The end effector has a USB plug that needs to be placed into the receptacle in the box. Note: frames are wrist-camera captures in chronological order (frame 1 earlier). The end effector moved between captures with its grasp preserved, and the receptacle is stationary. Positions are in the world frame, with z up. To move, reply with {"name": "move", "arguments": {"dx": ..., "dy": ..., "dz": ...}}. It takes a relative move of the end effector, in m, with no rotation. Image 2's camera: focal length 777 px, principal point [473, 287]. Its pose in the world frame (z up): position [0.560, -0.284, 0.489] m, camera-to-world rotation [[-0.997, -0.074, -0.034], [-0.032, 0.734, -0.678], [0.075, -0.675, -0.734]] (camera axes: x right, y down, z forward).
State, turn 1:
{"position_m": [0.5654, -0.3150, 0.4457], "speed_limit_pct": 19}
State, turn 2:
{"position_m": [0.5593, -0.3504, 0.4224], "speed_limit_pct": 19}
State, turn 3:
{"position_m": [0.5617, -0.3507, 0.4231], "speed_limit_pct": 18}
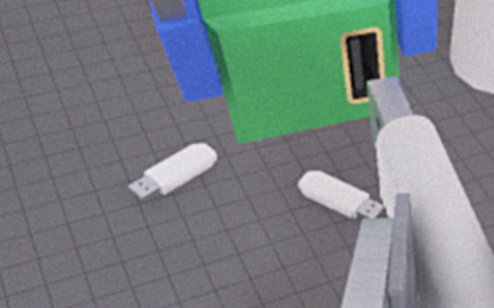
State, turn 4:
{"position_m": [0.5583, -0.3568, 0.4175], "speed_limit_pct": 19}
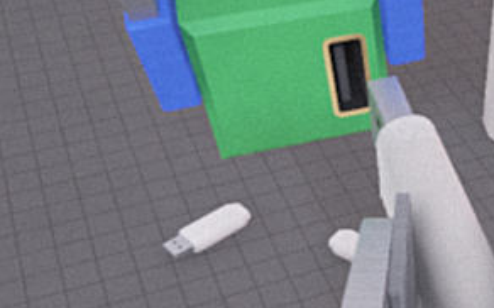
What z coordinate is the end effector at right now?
0.4175
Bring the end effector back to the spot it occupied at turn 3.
{"name": "move", "arguments": {"dx": 0.0034, "dy": 0.0061, "dz": 0.0056}}
